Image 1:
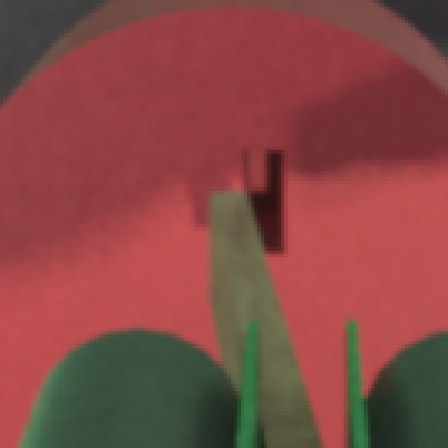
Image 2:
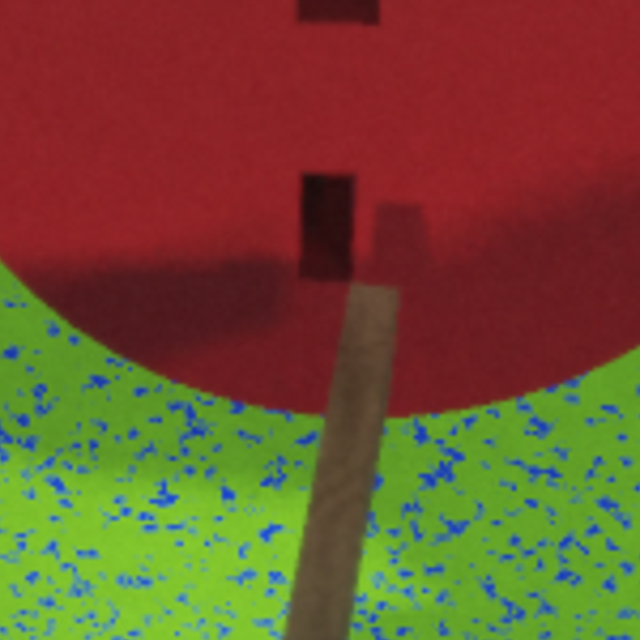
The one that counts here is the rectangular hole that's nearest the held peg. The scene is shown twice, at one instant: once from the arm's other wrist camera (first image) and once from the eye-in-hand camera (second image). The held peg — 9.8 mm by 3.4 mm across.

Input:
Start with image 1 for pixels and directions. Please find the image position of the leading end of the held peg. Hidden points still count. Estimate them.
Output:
(227, 243)

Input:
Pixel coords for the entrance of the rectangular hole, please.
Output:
(263, 202)

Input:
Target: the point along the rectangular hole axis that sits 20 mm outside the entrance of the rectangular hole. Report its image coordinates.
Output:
(257, 276)

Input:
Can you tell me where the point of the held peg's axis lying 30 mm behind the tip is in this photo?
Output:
(262, 390)

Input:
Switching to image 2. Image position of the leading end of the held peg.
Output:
(371, 337)

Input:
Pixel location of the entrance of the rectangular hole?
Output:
(327, 230)

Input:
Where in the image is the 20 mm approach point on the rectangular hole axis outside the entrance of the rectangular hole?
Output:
(328, 420)

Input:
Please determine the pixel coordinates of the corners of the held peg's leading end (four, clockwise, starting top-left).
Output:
(351, 283), (399, 288), (390, 389), (344, 384)

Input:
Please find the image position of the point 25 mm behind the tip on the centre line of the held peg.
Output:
(323, 602)

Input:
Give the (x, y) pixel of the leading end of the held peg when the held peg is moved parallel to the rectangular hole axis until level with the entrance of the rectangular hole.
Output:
(368, 230)

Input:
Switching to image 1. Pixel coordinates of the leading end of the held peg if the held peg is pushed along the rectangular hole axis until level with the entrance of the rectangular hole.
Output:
(233, 202)

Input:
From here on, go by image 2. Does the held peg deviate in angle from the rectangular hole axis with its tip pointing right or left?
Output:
right
